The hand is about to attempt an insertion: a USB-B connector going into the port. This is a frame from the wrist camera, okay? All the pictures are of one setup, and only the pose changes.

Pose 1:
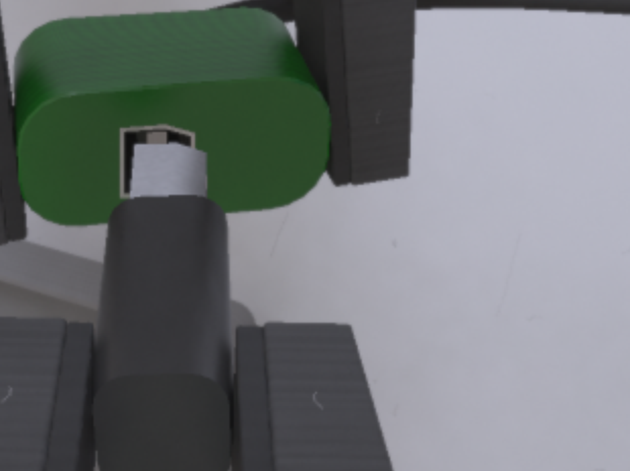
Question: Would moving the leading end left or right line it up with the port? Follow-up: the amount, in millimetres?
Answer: 1 mm left

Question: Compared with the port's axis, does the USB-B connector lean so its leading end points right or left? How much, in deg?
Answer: 10 degrees right

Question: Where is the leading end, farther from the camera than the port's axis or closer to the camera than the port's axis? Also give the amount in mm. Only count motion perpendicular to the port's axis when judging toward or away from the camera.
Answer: 4 mm closer

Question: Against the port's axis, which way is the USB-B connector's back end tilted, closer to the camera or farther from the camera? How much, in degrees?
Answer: 2 degrees closer

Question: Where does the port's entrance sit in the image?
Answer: (157, 160)

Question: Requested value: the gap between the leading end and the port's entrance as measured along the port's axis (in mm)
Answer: 10

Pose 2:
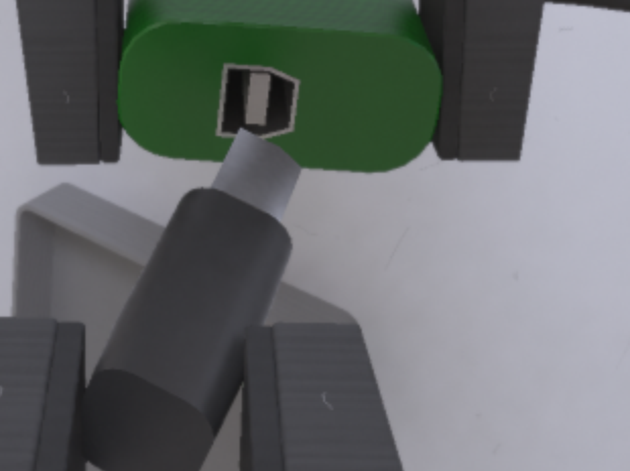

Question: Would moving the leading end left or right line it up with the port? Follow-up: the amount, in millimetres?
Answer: 0 mm

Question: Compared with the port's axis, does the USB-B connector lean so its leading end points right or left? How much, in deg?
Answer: 19 degrees right

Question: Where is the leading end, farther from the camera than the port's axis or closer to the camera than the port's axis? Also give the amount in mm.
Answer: 1 mm farther

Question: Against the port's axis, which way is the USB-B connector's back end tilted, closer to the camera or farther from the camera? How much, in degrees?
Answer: 2 degrees farther

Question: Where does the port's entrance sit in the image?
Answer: (258, 102)

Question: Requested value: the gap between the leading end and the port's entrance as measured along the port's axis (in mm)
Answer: 11
